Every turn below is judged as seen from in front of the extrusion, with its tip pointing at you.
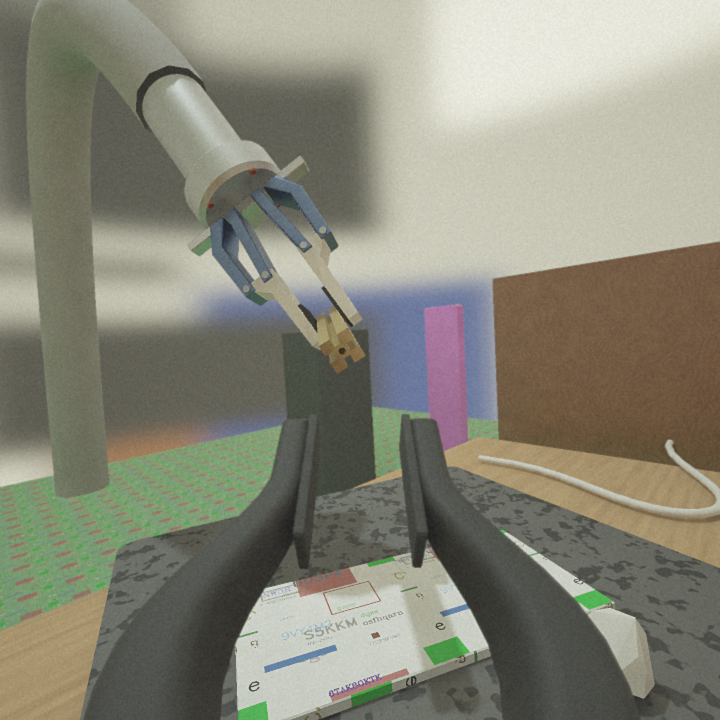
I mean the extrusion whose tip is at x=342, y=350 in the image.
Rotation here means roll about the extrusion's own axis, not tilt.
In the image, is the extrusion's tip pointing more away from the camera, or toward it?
Toward
